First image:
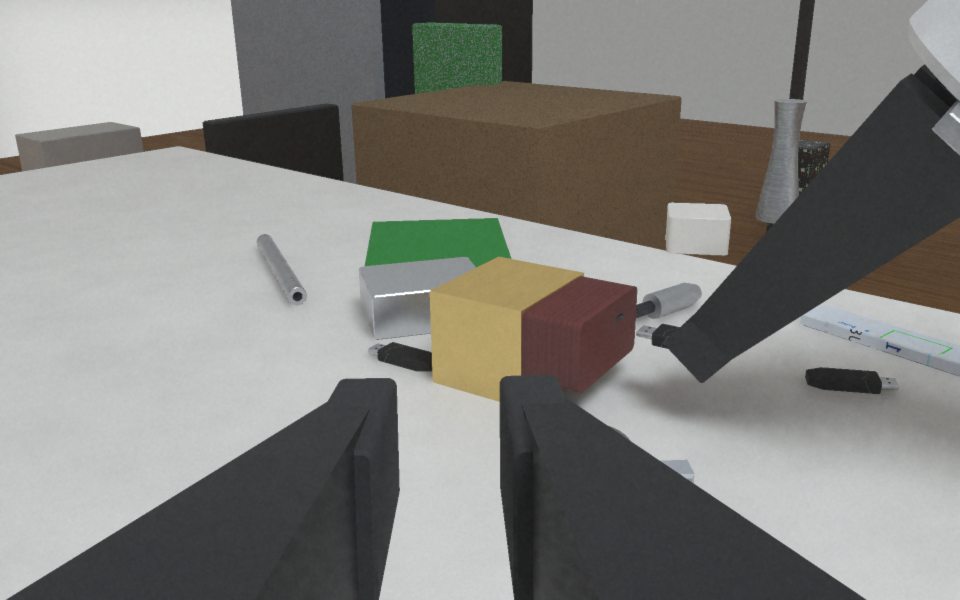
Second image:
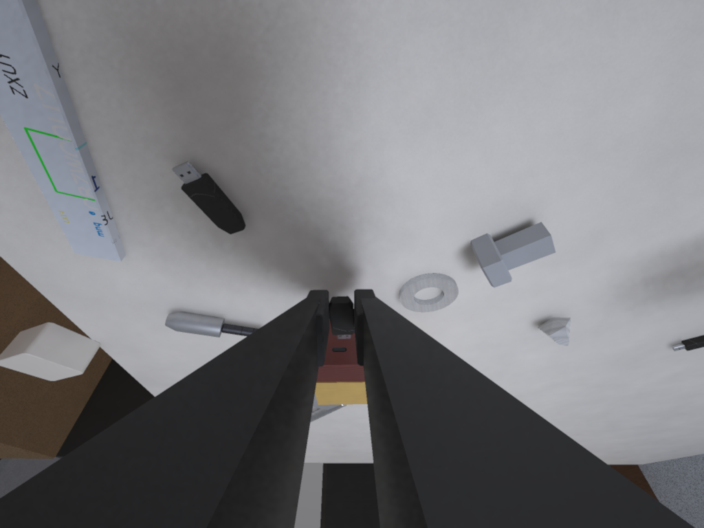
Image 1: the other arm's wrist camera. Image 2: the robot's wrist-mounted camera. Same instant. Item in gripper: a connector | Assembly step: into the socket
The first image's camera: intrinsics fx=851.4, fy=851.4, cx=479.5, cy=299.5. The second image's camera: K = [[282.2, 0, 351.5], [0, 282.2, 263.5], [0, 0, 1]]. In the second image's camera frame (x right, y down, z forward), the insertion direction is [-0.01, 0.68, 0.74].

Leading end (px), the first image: (639, 330)
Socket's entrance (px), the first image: (619, 317)
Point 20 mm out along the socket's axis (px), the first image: (666, 327)
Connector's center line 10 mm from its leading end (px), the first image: (664, 335)
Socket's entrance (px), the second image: (339, 349)
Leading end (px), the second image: (344, 336)
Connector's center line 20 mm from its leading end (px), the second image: (342, 317)
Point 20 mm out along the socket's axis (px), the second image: (338, 332)
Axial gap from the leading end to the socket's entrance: 10 mm
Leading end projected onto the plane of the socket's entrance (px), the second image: (344, 345)
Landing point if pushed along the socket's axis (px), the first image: (616, 325)
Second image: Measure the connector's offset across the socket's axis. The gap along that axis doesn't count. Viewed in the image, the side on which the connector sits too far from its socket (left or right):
Right
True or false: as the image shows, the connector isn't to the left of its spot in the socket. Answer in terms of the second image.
True
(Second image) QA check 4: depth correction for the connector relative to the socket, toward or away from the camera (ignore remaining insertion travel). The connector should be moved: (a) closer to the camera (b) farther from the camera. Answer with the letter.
a
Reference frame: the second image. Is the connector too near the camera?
No
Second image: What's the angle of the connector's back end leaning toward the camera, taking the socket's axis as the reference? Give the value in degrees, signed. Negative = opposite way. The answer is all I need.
-1
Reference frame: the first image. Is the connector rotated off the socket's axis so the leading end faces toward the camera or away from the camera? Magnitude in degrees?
2 deg toward
